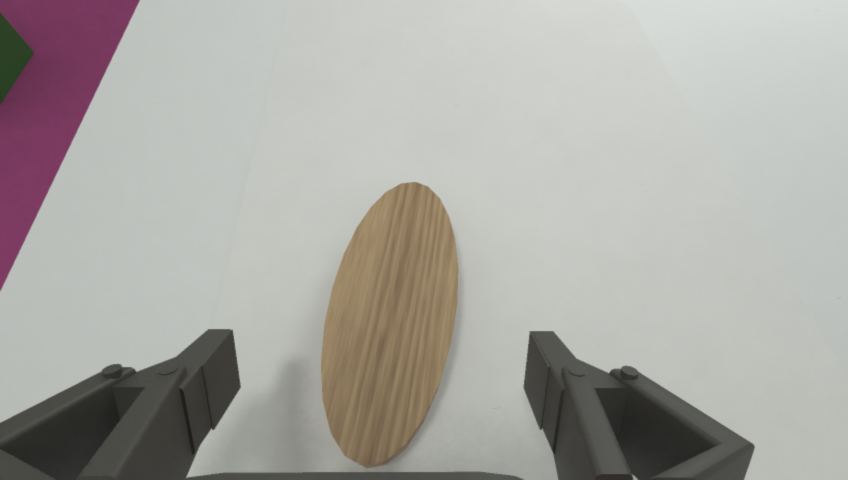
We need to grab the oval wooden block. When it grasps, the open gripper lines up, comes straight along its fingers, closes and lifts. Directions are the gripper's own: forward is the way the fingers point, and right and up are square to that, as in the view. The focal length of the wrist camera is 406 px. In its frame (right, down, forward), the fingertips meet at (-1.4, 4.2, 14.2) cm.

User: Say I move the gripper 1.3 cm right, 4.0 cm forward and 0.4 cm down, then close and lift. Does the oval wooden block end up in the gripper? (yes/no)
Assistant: yes

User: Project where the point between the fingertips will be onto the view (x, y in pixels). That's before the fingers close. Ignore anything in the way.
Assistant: (417, 314)

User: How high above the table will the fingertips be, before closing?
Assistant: 1.6 cm
